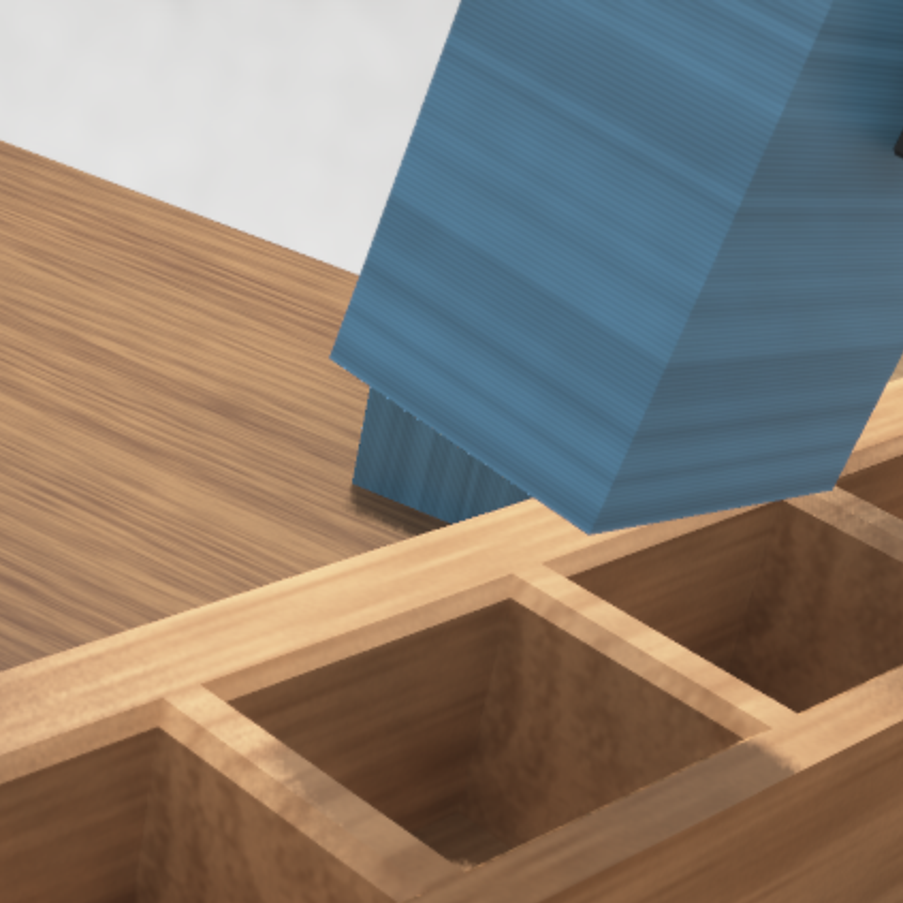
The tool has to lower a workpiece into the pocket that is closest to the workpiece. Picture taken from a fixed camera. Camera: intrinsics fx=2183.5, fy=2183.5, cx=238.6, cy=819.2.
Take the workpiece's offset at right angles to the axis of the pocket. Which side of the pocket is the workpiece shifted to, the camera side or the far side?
The far side, 3.9 mm.
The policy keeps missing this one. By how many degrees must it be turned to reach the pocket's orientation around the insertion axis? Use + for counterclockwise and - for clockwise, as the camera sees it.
-2°
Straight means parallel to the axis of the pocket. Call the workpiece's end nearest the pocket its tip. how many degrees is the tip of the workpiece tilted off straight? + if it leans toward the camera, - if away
+4°
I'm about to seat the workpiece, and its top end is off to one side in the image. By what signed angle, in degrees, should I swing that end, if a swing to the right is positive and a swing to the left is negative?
-9°
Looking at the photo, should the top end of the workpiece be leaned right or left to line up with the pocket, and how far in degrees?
Left, 9°
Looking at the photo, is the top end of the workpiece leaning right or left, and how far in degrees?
Right, 9°
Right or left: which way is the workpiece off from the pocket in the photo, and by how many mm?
Right, 2.5 mm
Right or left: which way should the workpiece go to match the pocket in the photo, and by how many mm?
Left, 2.5 mm
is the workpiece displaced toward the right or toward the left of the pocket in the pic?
toward the right
